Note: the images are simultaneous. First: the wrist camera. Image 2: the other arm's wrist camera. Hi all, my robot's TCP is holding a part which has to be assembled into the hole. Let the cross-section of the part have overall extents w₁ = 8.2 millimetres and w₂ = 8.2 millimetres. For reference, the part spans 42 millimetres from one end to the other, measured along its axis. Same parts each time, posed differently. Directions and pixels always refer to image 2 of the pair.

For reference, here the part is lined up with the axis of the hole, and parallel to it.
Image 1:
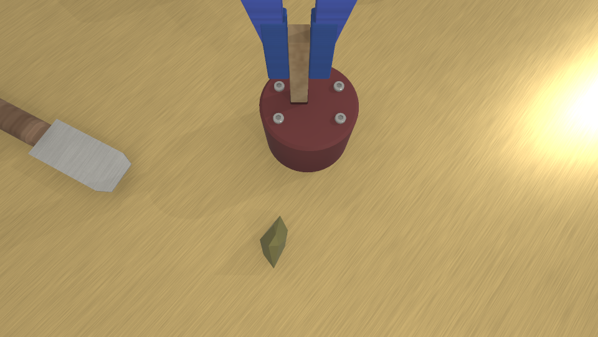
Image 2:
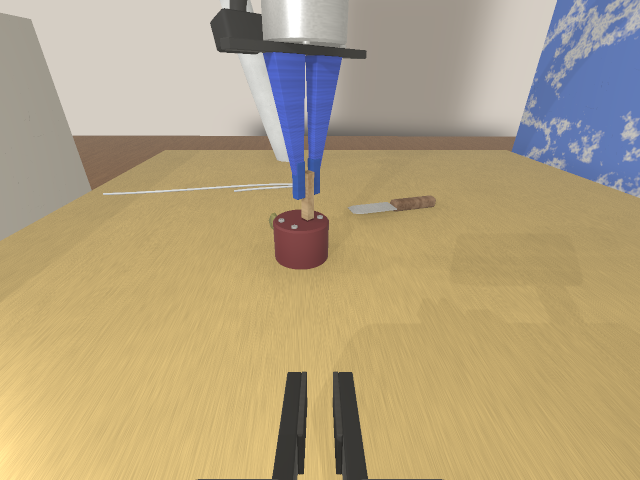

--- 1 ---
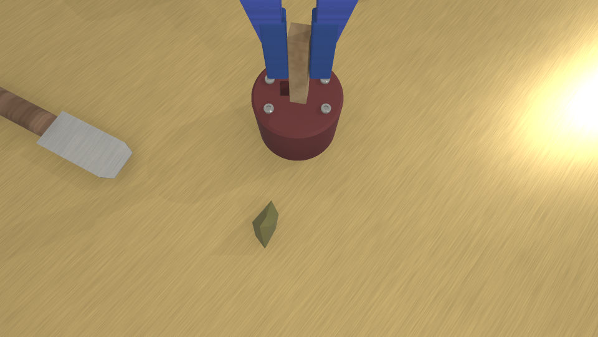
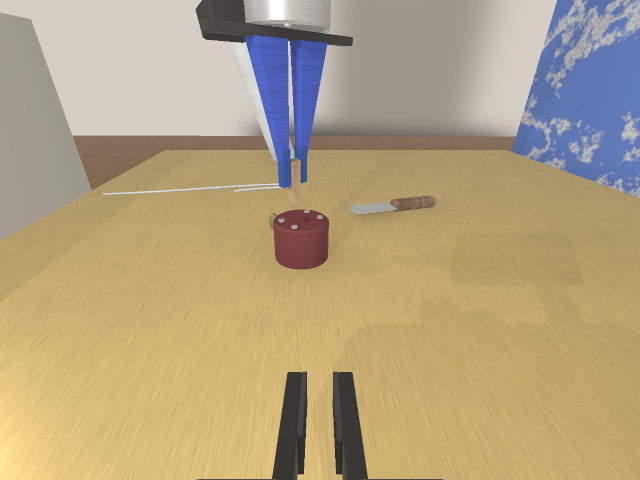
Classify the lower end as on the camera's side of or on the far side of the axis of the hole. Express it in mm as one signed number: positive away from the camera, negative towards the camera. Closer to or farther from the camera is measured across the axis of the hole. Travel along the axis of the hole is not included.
4

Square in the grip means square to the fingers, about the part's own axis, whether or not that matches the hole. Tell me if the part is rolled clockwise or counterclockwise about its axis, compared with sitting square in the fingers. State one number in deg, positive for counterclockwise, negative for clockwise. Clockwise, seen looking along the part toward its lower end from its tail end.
-10

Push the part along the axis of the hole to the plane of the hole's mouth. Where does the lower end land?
(294, 217)

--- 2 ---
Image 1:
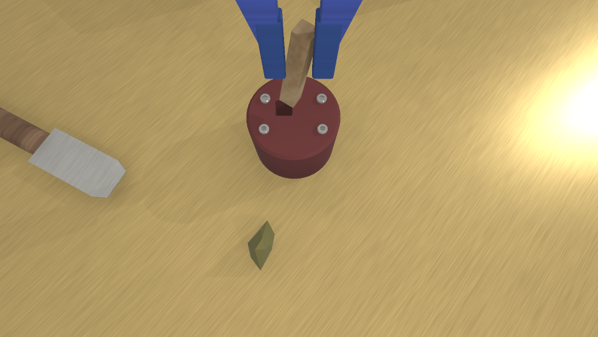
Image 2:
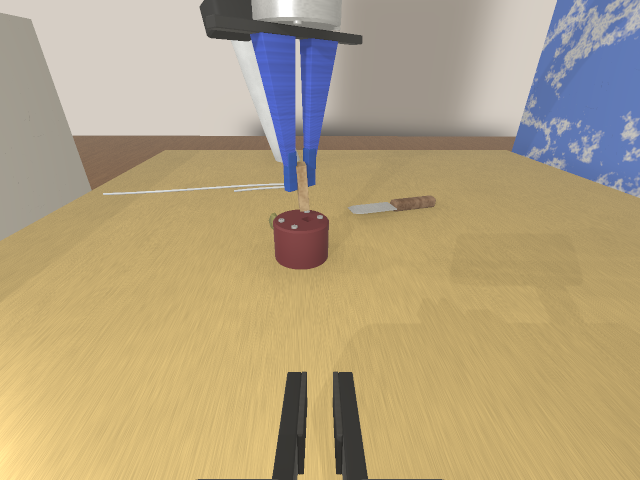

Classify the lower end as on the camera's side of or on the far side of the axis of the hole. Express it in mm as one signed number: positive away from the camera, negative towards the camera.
-2

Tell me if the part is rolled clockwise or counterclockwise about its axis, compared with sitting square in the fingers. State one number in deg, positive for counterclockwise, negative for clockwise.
-30

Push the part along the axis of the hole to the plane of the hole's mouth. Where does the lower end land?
(304, 220)

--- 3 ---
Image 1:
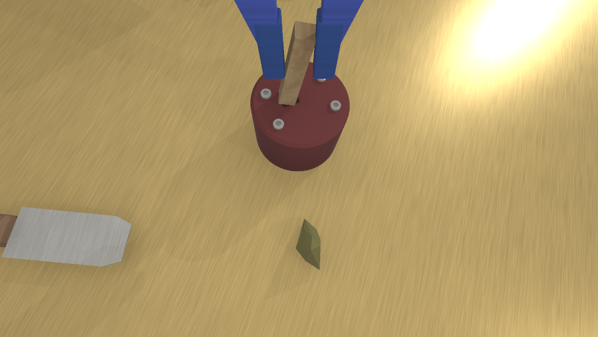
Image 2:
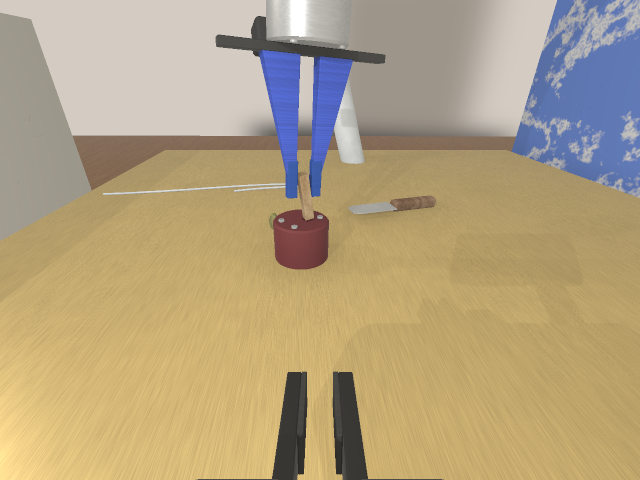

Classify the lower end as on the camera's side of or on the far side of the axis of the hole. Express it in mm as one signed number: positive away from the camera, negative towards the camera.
1

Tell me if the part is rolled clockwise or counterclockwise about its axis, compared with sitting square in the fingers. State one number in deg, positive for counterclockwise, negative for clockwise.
1

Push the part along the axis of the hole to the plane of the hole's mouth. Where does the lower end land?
(308, 218)

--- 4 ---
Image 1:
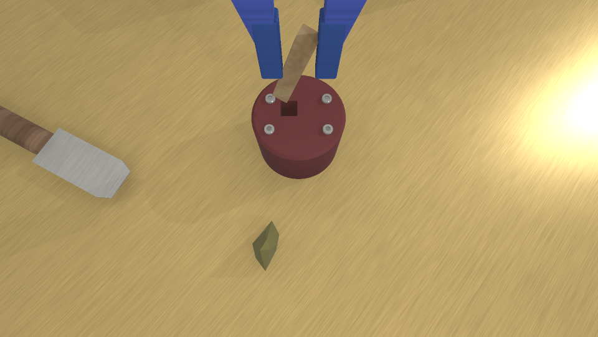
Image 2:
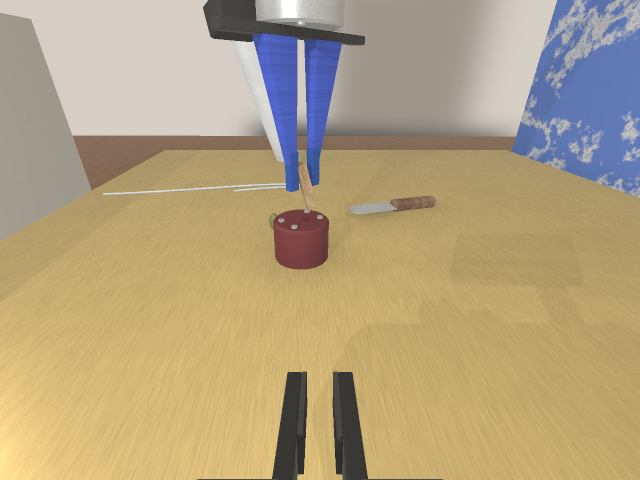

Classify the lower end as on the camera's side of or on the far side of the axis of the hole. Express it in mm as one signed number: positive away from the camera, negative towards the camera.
0

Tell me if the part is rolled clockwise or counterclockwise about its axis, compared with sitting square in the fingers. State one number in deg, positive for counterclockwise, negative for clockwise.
-23

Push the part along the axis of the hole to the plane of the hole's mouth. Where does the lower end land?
(311, 218)

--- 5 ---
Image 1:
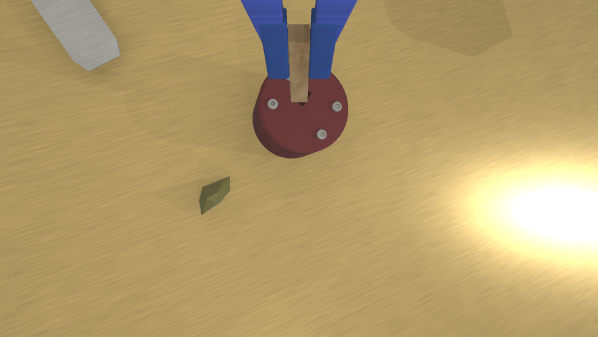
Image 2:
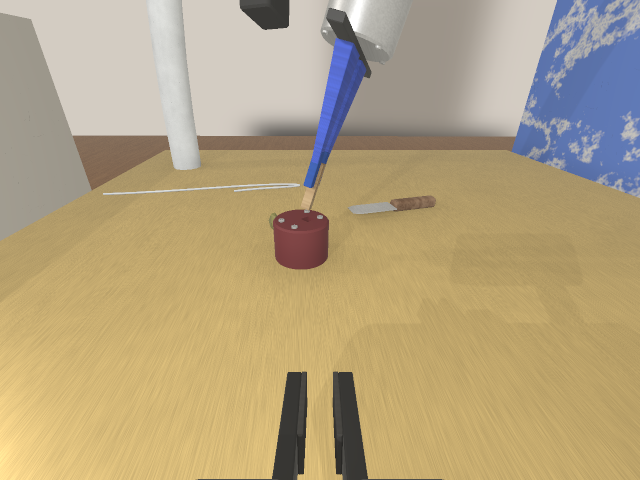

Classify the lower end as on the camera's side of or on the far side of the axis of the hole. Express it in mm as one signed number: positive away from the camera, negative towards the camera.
4

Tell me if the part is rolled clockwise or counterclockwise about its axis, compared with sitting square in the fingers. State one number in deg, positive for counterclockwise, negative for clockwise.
1

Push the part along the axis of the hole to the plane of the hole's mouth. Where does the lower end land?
(305, 217)
